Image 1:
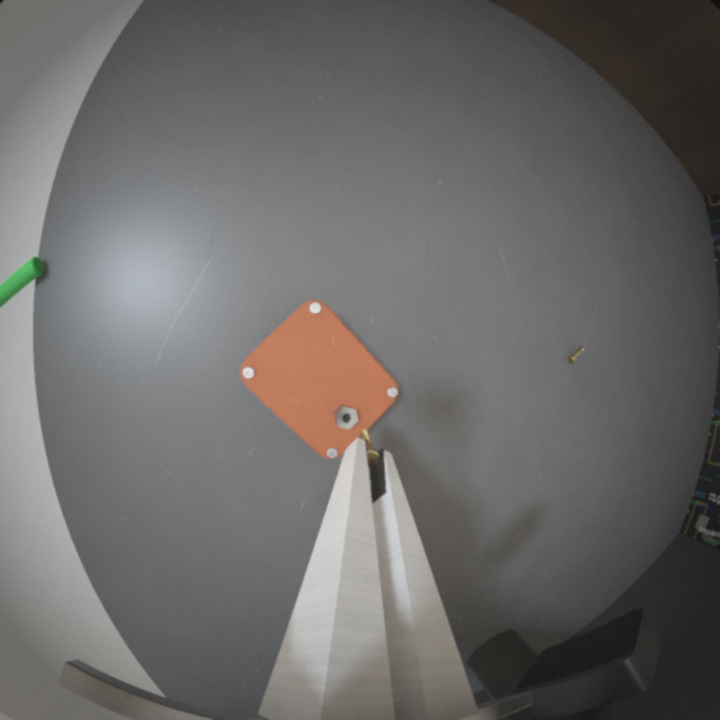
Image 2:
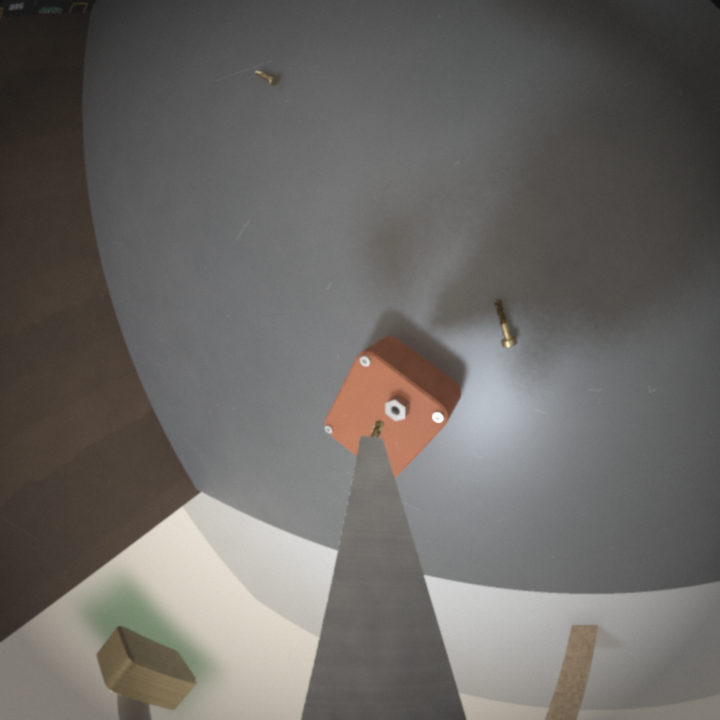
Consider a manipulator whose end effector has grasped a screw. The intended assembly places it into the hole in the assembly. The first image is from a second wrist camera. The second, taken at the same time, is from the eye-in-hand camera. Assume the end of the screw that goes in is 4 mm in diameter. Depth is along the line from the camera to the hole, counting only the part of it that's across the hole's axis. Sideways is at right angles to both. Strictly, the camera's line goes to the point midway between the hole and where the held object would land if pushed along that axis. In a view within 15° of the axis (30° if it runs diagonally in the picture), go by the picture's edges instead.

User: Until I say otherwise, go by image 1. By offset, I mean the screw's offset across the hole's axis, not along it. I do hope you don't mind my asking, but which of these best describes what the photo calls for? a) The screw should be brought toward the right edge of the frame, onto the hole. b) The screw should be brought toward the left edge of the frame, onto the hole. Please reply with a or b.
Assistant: b

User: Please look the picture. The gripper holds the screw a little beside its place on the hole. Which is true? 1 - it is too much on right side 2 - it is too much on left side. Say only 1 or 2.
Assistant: 1

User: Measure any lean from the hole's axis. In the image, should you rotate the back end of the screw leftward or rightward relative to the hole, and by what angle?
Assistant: Rightward, 11°

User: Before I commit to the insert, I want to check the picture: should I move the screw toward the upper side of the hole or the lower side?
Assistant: Move it toward the upper side in the picture.

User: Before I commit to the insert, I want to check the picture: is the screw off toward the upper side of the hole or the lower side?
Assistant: It's off toward the lower side in the picture.

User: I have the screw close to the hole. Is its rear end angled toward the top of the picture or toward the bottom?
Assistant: Bottom

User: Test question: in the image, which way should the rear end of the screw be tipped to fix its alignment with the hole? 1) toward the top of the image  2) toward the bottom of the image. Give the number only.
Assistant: 1
